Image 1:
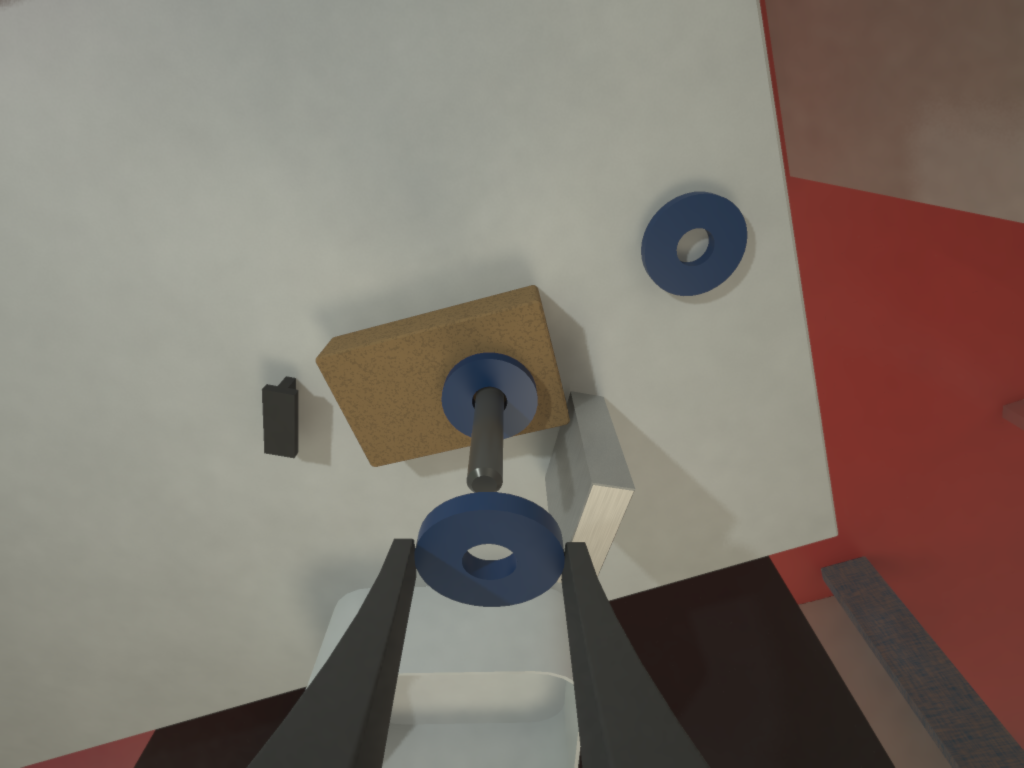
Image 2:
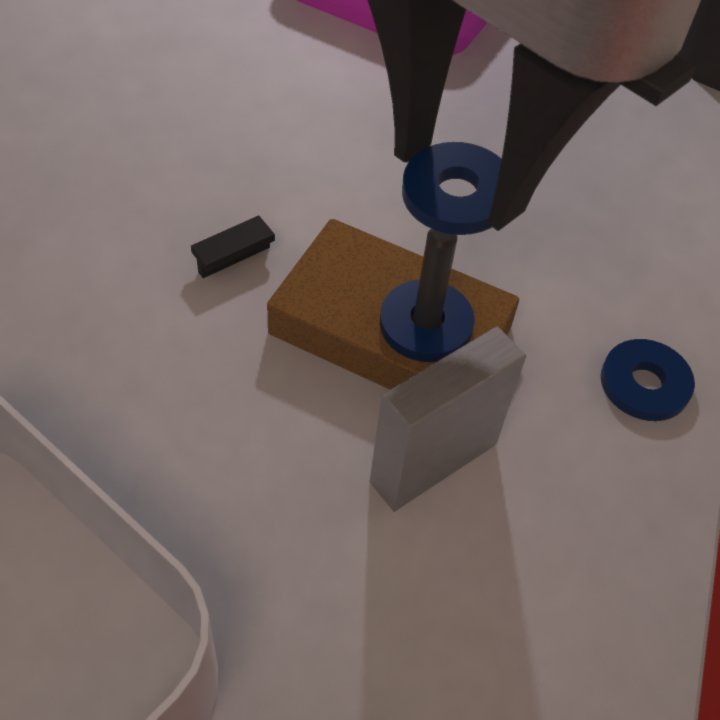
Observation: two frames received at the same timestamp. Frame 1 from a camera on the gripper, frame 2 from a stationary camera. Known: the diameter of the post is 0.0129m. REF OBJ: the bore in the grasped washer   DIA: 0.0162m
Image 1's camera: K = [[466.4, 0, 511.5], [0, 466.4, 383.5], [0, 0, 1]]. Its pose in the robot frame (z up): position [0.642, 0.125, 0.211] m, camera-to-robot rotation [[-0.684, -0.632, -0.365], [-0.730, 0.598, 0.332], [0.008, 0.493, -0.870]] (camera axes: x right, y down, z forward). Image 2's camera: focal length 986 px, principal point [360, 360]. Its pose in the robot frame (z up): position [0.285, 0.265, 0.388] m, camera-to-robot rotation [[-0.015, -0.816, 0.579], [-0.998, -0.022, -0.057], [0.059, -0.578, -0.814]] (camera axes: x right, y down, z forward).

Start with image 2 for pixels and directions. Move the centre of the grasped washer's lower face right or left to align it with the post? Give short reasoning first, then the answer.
Leading end at [456, 193], post at [442, 233]
Gap along the axis ≈ 25.5 mm
Pushed straight on, it lands at [448, 237]
Its miss has a component of 6.1 px right
Scale that way ≈ 2.4 px/mm
Offset = 6.1 / 2.4 = 2.5 mm
Final answer: Left
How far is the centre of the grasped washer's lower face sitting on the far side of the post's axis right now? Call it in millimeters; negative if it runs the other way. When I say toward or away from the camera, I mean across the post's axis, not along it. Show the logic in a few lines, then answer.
Image 2: leading end at [456, 193], post at [442, 233]
Image 1: leading end at [490, 543], post at [484, 485]
Let g be the gap along the axis, d the offset away from image 2's camera, and s the offset to the right in image 2
s ≈ 2.5 mm
In image 2 it looks 16.4 mm out along the axis: 0.69 g + 0.73 d = 16.4
In image 1 it looks 16.9 mm out along the axis: 0.67 g - 0.6 d - 0.44 s = 16.9
Solving: g = 25.4 mm, d = -1.6 mm
Final answer: -1.6
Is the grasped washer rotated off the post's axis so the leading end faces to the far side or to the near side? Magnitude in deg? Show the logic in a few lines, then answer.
Leading end at [456, 193]
10 mm back along its center line: [459, 175]
If it were straight, that would be at [460, 175]
The difference has a component of 0.5 px to the near side
At about 1.8 px/mm, that's 0.5 / 1.8 = 0.3 mm
Its tail end leans asin(0.3 / 10) = 2° that way, so its leading end points to the far side
Final answer: Far side, 2°
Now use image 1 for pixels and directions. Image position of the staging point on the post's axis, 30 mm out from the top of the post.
[479, 554]
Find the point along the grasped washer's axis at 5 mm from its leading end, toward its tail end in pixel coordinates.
[489, 556]
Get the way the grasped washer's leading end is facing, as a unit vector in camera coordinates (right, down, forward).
[0.01, -0.53, 0.85]
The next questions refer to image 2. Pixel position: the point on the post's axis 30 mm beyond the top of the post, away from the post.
[452, 181]
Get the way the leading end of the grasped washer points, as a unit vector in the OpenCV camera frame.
[-0.02, 0.56, 0.83]
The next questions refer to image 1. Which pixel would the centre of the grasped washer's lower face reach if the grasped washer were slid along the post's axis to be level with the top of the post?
[492, 485]
